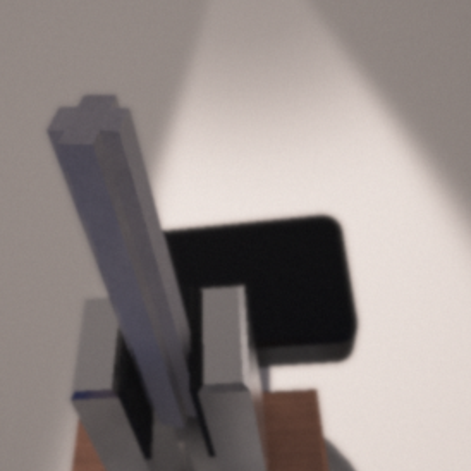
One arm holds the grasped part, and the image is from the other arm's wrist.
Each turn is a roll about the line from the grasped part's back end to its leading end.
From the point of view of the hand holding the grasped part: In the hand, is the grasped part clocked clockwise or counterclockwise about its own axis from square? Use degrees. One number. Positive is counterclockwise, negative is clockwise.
12
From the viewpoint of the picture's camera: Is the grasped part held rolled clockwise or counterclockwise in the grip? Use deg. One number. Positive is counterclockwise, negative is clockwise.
-12
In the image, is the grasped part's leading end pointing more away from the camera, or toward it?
Toward
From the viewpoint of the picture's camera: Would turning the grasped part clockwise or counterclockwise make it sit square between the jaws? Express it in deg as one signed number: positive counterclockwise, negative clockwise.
12
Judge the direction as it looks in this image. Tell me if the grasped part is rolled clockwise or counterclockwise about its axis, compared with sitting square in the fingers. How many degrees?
Clockwise, 12°
